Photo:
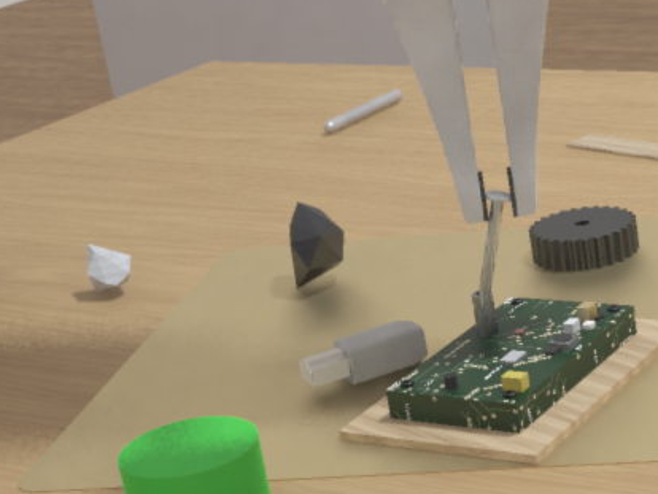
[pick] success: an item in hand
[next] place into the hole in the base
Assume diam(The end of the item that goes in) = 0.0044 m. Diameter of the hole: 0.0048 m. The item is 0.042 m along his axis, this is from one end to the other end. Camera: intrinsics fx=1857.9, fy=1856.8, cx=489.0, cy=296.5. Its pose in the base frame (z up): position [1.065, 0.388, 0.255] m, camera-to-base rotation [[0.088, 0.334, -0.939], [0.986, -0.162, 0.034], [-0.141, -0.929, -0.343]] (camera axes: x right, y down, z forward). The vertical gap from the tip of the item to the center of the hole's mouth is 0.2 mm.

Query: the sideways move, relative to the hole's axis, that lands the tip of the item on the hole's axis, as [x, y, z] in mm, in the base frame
[-15.9, 1.0, 0.0]
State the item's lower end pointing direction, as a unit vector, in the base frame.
[-0.06, -0.27, -0.96]
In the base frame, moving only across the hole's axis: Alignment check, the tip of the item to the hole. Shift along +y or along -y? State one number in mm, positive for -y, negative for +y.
-1.0
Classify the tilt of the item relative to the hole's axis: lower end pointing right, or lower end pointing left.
Left
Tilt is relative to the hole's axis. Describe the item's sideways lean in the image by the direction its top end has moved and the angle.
Right, 16°
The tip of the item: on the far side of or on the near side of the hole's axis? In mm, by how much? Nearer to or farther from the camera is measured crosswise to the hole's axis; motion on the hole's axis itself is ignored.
Near side, 15.9 mm
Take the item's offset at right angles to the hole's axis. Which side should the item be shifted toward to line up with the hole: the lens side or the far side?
the far side
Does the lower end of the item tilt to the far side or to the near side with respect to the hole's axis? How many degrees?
Far side, 3 deg
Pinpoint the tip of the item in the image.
[482, 307]
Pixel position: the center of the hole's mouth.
[481, 292]
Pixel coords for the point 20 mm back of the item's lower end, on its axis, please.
[490, 255]
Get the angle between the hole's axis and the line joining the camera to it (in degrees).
70 deg
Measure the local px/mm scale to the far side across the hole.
0.9
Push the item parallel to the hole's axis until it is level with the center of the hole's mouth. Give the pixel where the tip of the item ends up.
[482, 308]
